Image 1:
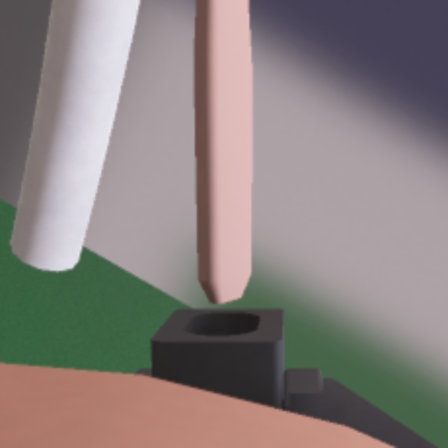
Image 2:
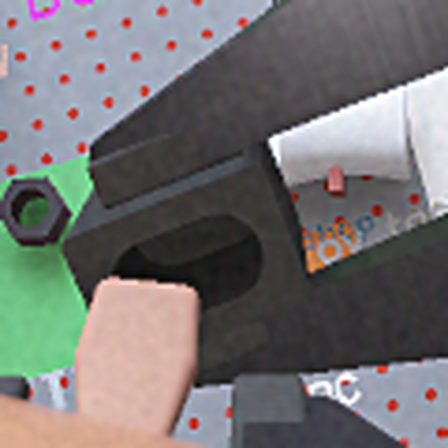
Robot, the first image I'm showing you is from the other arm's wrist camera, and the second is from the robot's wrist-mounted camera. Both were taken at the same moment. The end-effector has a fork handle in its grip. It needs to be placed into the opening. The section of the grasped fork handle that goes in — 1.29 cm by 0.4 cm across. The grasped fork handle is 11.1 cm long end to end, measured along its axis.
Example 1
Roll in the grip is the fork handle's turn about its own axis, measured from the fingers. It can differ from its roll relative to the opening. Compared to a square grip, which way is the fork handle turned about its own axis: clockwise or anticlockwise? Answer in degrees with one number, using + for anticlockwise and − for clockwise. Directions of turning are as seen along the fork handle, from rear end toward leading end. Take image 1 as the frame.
-6
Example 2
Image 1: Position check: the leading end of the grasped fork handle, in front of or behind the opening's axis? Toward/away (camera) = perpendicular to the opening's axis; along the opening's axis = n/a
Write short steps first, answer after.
Image 1: leading end at (225, 299), opening at (223, 323)
Image 2: leading end at (148, 291), opening at (187, 270)
Let g be the gap along the axis, d the offset away from image 1's camera, and s the offset to the right in image 1
s ≈ 0.4 mm
In image 1 it looks 3.9 mm out along the axis: 0.98 g + 0.19 d = 3.9
In image 2 it looks -4.4 mm across the axis (right is positive): -0.8 d - 0.61 s = -4.4
Solving: g = 3.0 mm, d = 5.2 mm
So: behind
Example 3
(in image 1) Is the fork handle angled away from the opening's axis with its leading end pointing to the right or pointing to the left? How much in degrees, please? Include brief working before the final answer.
Leading end at (225, 299)
30 mm back along its center line: (224, 107)
If it were straight, that would be at (221, 107)
The difference has a component of 2.6 px to the right
At about 6.47 px/mm, that's 2.6 / 6.47 = 0.4 mm
Its rear end leans asin(0.4 / 30) = 1° that way, so its leading end points to the left
So: left, 1°
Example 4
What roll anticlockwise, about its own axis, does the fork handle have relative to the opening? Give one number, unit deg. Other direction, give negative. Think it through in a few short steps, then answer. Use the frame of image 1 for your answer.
Across its leading end, its midline runs from (219, 298) to (231, 300)
Matched to the opening, that would run from (218, 299) to (233, 299)
So it's rolled about 28° clockwise
So: -28
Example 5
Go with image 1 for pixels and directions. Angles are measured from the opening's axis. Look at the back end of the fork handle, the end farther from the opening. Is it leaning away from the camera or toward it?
Toward it
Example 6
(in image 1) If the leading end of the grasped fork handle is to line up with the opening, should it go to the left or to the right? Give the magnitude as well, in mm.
left, 0.4 mm
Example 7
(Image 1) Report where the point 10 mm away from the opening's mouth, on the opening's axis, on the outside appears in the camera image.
(222, 260)
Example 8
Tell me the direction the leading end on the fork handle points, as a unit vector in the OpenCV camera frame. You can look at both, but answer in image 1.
[-0.02, 0.95, 0.30]
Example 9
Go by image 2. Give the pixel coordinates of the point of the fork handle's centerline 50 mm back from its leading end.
(129, 402)
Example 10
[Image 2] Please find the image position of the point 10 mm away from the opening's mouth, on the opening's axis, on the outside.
(184, 289)
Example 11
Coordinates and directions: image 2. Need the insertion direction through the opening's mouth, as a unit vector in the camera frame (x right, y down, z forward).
[-0.03, -0.34, 0.94]
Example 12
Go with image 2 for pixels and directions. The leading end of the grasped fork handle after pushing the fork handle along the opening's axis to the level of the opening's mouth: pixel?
(150, 285)
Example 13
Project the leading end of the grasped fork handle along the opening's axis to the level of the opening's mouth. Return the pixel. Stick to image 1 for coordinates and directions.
(226, 317)
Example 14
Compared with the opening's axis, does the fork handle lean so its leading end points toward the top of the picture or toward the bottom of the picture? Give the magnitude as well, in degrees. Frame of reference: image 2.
down, 2°
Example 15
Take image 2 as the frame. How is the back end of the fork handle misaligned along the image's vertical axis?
Tilted up
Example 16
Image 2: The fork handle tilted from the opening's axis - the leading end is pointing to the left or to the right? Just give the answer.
left
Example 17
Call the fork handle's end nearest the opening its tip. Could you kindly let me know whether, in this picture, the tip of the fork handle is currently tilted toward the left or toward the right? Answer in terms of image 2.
The tip is tilted toward the left.
